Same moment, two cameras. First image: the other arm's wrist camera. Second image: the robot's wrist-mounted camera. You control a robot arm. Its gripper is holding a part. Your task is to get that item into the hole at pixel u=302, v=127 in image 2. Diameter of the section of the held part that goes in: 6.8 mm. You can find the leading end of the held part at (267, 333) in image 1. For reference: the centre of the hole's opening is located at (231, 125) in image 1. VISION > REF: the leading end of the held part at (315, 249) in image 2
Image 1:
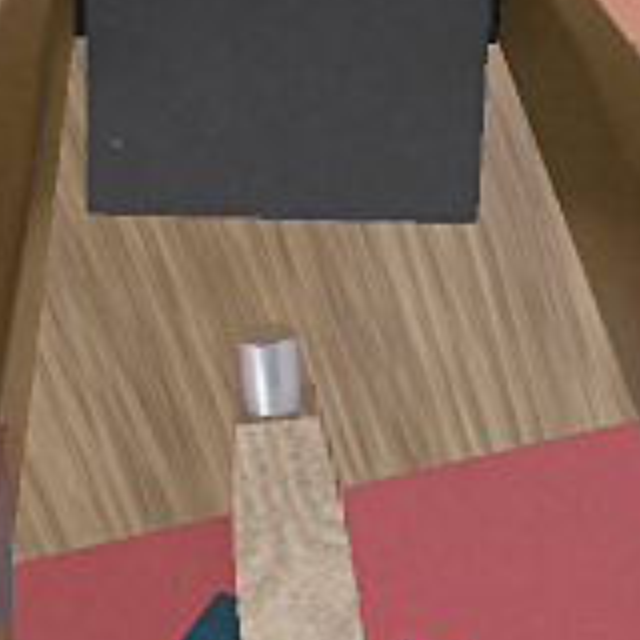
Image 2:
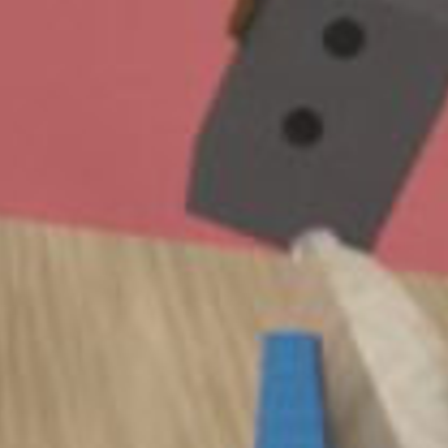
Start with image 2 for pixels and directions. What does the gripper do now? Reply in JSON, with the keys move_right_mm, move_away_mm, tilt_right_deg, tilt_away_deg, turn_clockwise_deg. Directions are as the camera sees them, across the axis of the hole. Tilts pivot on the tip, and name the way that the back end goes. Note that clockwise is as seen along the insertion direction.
{"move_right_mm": 0.2, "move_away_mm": -9.5, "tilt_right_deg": -8, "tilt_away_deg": -2, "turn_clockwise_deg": 0}
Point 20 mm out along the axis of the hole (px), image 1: (226, 313)
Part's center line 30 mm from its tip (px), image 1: (297, 591)
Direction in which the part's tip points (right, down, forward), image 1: [-0.12, -0.98, -0.16]
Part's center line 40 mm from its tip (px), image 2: (385, 413)
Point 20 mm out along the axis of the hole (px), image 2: (308, 174)
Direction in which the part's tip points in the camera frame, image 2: [-0.15, -0.25, 0.96]
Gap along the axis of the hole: 25.8 mm
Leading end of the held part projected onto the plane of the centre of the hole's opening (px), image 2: (307, 179)
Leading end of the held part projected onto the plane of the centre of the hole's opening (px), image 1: (274, 102)
